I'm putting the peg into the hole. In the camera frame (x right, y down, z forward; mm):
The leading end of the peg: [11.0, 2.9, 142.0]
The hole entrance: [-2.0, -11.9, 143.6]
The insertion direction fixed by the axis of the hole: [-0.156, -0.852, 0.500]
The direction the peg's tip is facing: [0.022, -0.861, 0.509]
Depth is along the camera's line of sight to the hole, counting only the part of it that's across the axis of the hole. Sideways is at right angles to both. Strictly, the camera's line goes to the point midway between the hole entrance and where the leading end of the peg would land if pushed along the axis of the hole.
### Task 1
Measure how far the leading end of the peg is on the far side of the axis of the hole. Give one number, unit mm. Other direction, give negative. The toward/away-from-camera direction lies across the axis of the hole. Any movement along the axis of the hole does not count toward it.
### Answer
7.5

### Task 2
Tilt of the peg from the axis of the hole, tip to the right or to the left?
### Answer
Right

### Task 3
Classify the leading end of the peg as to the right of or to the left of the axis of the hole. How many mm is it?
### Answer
Right, 9.8 mm

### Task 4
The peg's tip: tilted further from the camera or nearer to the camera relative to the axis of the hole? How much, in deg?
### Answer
Further, 2°
